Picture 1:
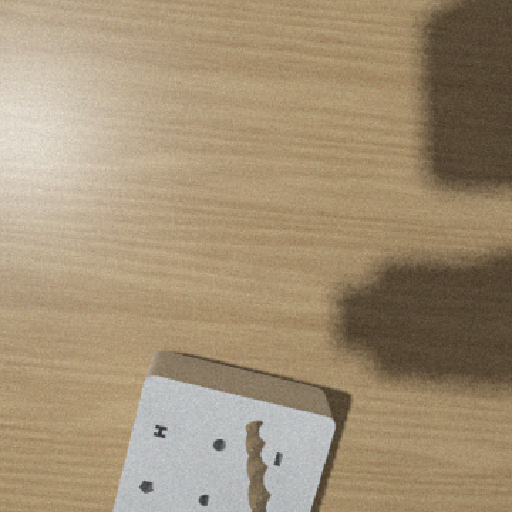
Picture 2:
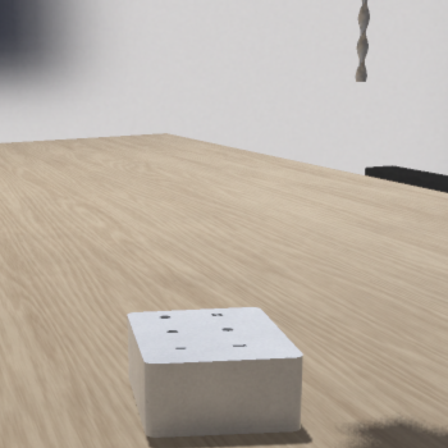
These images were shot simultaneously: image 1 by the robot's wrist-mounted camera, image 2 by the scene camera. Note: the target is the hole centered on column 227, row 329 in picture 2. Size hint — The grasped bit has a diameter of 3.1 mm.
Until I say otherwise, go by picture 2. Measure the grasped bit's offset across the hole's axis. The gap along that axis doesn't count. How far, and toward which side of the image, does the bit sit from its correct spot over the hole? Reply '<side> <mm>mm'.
right 35mm
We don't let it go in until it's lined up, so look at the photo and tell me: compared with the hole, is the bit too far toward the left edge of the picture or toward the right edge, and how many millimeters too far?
Toward the right edge, 35 mm
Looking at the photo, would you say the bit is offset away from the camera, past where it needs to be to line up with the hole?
Yes
